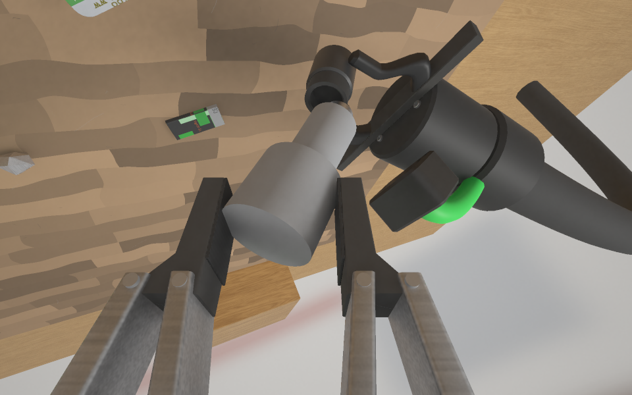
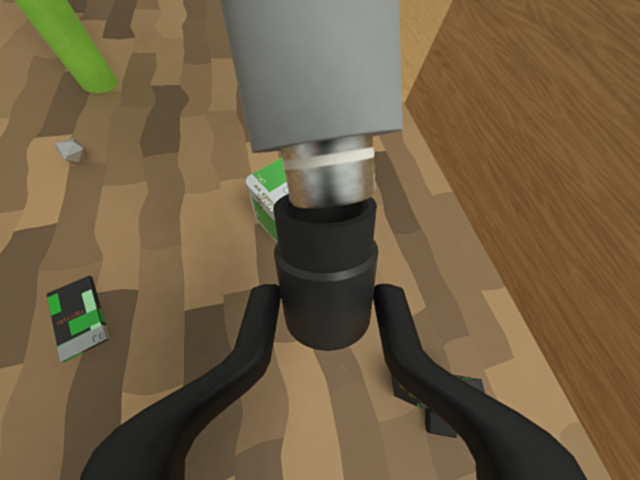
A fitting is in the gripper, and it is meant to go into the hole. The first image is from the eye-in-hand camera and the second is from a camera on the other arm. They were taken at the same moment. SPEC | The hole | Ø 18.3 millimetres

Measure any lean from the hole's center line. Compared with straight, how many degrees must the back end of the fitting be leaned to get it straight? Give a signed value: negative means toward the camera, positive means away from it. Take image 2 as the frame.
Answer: -11°
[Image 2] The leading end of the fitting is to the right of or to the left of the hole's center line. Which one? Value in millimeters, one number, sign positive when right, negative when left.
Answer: 1.7
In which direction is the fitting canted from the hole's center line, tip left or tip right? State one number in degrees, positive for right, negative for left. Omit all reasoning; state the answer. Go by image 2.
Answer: 6
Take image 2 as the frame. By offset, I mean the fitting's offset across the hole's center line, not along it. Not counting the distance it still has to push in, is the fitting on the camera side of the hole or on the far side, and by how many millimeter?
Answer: On the camera side, 8.7 mm.
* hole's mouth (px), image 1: (325, 101)
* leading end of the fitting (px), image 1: (339, 113)
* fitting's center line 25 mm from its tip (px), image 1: (322, 141)
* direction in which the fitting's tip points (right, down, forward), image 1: [0.38, -0.72, 0.57]
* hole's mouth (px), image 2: (324, 203)
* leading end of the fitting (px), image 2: (332, 197)
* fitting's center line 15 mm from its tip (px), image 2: (321, 109)
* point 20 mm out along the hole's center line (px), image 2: (321, 104)
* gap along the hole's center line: 4.8 mm
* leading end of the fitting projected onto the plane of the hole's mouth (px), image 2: (332, 220)
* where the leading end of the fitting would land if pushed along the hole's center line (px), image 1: (340, 107)
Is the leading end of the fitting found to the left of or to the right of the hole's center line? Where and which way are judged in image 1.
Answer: right
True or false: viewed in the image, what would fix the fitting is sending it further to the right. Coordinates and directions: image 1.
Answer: False
